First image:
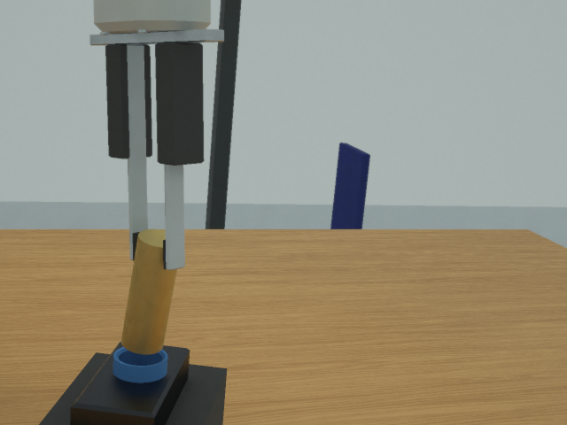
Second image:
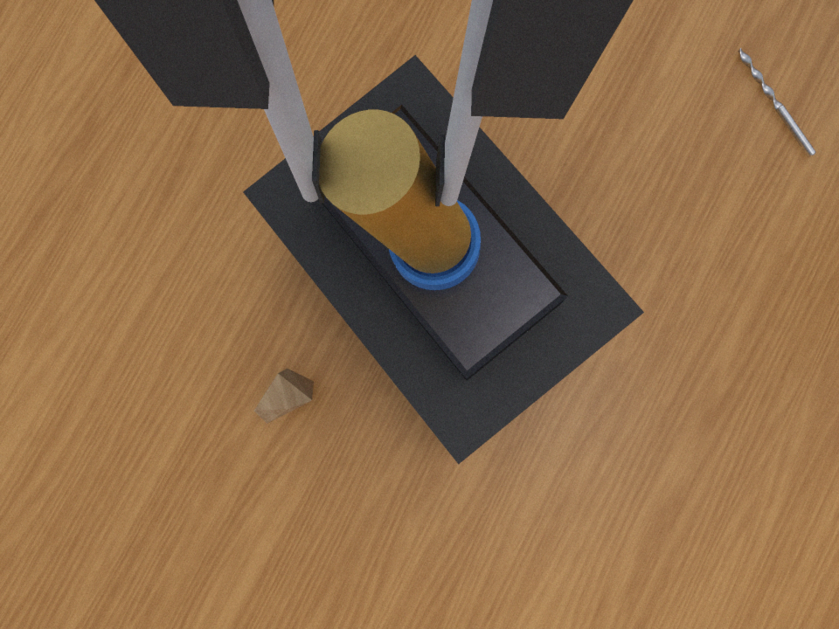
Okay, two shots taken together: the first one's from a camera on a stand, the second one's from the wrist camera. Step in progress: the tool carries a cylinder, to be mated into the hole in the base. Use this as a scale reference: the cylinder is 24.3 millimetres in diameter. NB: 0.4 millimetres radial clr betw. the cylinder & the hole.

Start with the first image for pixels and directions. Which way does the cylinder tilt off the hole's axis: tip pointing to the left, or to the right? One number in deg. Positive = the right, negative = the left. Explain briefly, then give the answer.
Tip at (142, 343)
50 mm back along its center line: (155, 265)
If it were straight, that would be at (146, 260)
The difference has a component of 9.3 px to the right
At about 1.81 px/mm, that's 9.3 / 1.81 = 5.1 mm
Its top leans asin(5.1 / 50) = 6° that way, so its tip points to the left
So: -6
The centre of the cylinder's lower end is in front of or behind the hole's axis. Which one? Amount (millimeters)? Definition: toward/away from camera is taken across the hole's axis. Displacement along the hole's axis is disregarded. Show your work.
The first image: tip at (142, 343), hole at (140, 355)
The second image: tip at (433, 236), hole at (433, 239)
Let g be the gap along the axis, d the offset away from the first image's camera, and s the offset to the right in the first image
s ≈ 0.5 mm
In the first image it looks 7.0 mm out along the axis: 0.91 g + 0.4 d = 7.0
In the second image it looks 0.9 mm out along the axis: 0.26 g - 0.74 d - 0.62 s = 0.9
Solving: g = 7.3 mm, d = 0.9 mm
So: 0.9 mm behind
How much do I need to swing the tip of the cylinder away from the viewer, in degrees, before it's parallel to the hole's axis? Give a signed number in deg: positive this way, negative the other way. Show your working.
Tip at (142, 343)
50 mm back along its center line: (155, 265)
If it were straight, that would be at (146, 260)
The difference has a component of 3.6 px toward the viewer
At about 0.55 px/mm, that's 3.6 / 0.55 = 6.5 mm
Its top leans asin(6.5 / 50) = 7° that way, so its tip points away from the viewer
So: -7
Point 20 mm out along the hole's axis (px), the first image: (142, 323)
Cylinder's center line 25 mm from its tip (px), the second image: (414, 214)
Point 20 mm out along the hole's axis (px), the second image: (430, 222)
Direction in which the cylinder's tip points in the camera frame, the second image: [0.24, 0.13, 0.96]
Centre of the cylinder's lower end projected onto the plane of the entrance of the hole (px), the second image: (435, 241)
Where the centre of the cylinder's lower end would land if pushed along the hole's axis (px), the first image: (141, 354)
